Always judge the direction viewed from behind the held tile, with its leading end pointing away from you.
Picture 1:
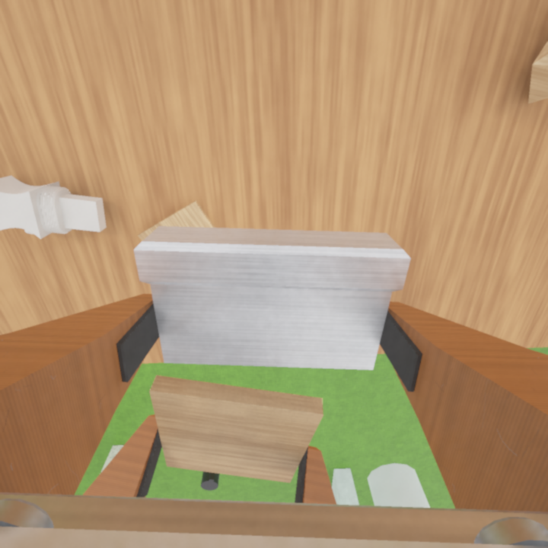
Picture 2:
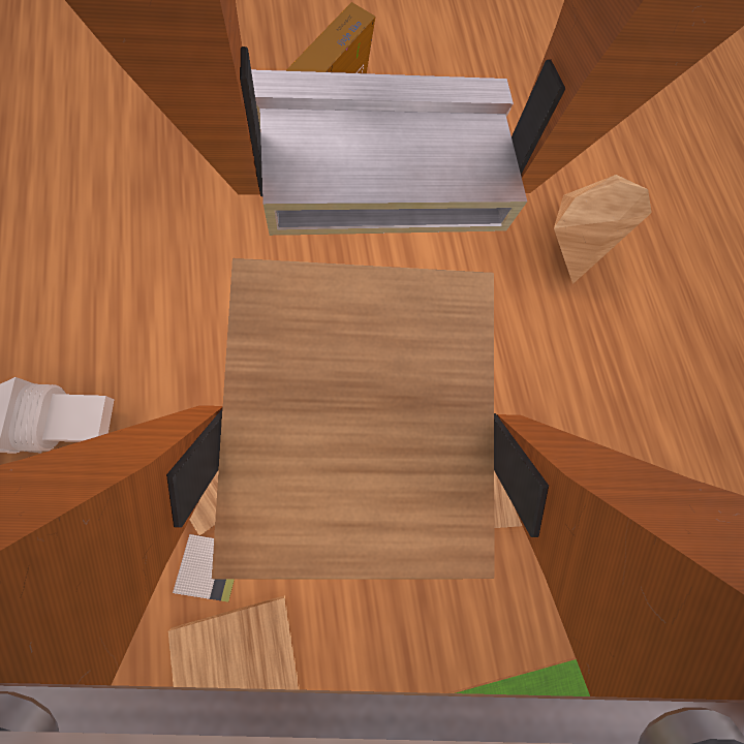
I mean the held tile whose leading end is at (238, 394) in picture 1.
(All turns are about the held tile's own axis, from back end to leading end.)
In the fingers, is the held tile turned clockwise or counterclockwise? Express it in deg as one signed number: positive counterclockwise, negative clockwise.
-4

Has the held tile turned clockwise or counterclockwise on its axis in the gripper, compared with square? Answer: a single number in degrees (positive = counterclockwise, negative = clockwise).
-4

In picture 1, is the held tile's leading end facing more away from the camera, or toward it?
Toward
